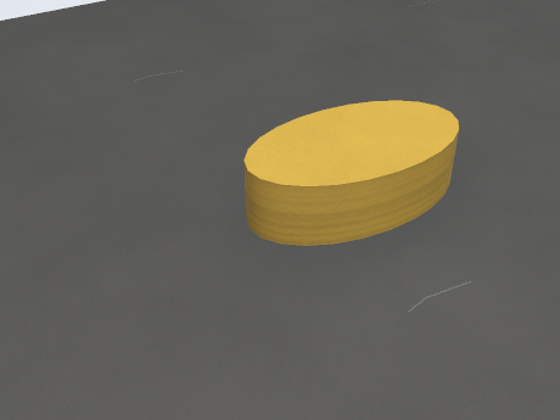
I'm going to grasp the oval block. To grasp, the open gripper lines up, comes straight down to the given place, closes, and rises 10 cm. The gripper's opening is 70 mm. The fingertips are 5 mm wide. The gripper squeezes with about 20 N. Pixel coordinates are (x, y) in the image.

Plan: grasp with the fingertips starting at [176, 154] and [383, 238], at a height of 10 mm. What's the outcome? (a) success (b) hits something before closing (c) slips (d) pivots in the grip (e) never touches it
c
